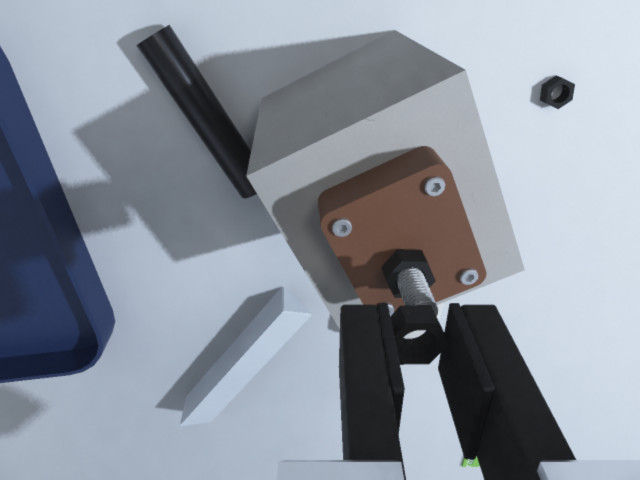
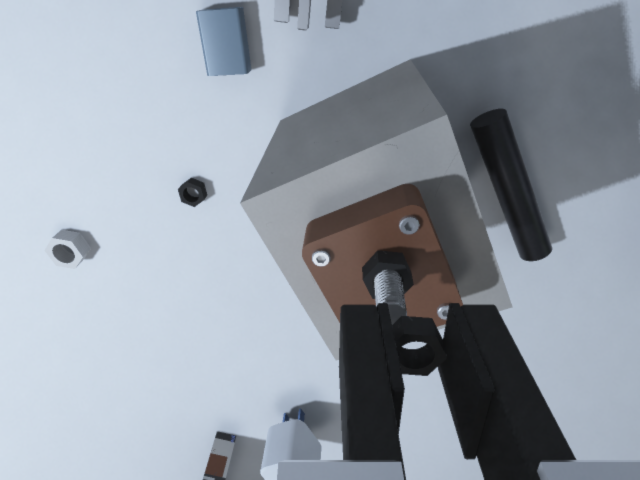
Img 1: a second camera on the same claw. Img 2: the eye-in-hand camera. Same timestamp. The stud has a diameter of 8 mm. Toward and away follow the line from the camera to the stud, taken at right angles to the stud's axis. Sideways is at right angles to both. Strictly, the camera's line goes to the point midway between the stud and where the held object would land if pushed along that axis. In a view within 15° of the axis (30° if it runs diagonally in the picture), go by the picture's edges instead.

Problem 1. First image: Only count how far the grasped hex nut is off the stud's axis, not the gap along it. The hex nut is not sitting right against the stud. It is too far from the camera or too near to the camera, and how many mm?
Too near to the camera, by 3.2 mm.
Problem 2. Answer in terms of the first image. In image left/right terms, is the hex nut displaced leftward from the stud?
Yes
